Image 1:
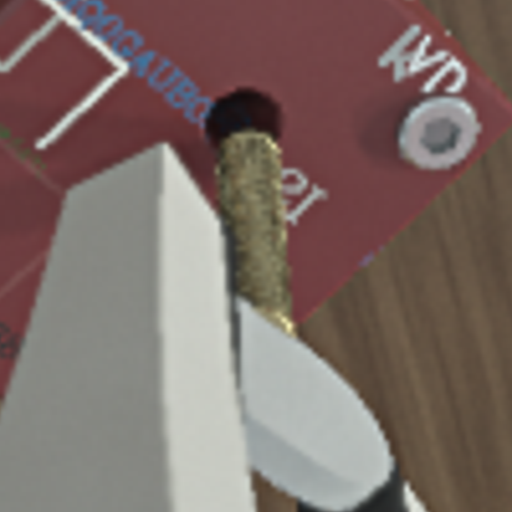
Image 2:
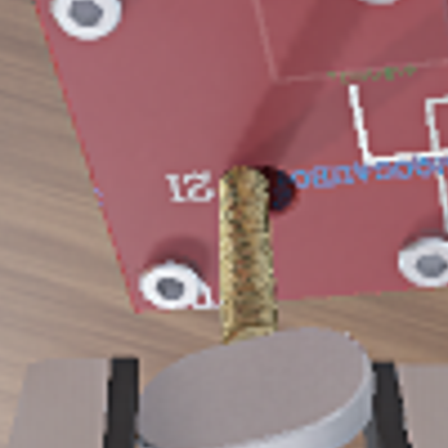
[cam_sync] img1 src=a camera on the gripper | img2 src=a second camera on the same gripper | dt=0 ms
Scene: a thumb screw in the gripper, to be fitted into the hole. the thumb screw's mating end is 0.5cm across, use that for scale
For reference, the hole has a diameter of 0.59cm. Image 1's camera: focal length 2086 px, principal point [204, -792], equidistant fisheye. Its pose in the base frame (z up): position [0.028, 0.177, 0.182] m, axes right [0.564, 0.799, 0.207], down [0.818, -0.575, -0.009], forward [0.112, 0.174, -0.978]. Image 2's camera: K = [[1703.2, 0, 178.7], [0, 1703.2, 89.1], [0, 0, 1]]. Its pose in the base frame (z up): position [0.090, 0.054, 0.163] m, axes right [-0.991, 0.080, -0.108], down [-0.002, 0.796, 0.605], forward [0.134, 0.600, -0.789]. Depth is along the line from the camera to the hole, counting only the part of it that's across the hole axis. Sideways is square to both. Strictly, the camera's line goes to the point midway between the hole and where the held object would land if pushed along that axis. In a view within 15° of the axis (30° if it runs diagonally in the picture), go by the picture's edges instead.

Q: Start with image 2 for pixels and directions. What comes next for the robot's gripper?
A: Swing the thumb screw's rear end 5° to the left and 11° further from the camera, pivoting on its tip. Move the thumb screw 2.5 mm to the right and 0.9 mm further from the camera. Then slide it straight in.
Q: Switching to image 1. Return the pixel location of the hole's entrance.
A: [241, 125]
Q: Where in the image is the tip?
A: [248, 157]
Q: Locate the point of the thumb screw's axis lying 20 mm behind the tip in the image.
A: [253, 280]
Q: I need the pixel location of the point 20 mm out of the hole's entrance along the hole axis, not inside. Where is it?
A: [307, 239]
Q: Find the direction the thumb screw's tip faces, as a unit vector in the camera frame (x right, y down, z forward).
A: [0.00, 0.00, 1.00]
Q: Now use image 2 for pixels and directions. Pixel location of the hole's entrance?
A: [267, 192]
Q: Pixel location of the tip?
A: [242, 186]
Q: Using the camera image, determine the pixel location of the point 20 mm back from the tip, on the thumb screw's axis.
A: [248, 300]
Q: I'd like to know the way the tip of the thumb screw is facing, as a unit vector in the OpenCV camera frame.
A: [0.01, -0.45, 0.89]
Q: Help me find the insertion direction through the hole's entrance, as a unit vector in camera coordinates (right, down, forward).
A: [0.11, -0.61, 0.79]
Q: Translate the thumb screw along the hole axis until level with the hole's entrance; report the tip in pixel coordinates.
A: [243, 182]
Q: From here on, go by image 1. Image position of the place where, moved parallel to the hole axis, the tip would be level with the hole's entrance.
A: [246, 154]
